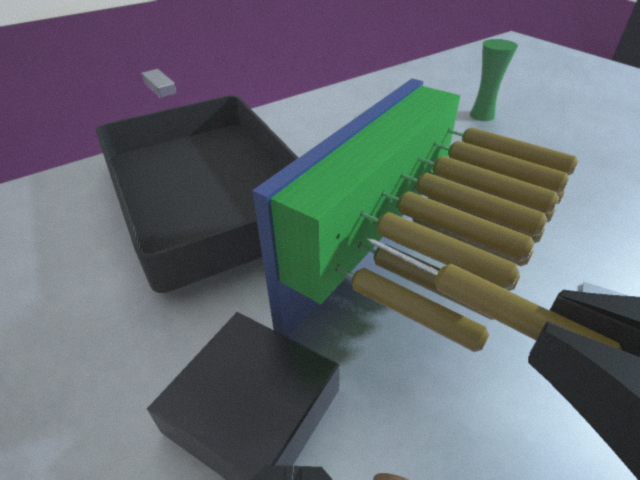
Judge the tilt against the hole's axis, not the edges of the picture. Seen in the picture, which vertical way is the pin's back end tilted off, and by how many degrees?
Down, 2°
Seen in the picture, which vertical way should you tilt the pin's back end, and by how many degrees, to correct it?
Up, 2°
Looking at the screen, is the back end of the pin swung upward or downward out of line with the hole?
downward
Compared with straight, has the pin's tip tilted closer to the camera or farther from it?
Farther from the camera.
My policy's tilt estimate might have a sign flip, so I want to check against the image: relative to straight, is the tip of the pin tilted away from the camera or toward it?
The tip is tilted away from the camera.
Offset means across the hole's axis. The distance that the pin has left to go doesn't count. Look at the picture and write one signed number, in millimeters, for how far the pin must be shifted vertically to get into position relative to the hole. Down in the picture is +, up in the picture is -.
+3.9 mm
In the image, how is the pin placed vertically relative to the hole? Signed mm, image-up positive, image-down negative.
+3.9 mm
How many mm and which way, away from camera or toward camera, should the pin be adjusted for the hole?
3.7 mm away from the camera.
